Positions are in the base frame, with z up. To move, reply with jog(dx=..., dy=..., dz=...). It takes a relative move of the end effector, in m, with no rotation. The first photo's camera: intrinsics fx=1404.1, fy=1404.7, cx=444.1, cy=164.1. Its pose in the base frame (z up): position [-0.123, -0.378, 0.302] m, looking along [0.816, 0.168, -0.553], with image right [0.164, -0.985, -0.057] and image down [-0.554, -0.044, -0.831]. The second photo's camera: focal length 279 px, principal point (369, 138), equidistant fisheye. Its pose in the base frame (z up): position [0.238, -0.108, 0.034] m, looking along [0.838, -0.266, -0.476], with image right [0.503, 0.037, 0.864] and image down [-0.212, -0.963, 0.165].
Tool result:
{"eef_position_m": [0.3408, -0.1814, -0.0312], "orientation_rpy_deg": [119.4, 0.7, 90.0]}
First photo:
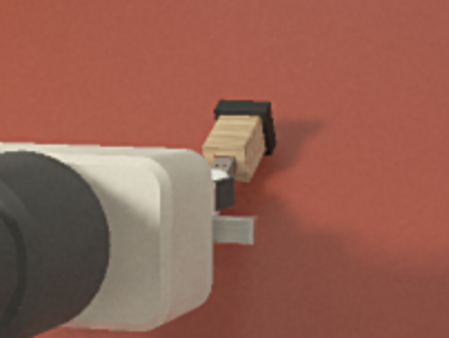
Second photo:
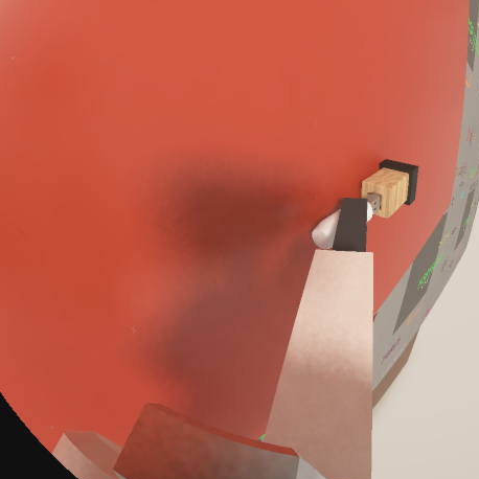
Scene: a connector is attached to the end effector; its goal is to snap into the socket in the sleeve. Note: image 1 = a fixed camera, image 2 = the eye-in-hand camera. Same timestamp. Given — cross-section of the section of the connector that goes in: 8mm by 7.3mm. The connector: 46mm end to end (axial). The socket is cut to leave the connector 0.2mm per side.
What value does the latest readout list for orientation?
[119.4, 0.7, 90.0]
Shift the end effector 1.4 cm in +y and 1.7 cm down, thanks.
jog(dx=0.0000, dy=0.0140, dz=-0.0170)
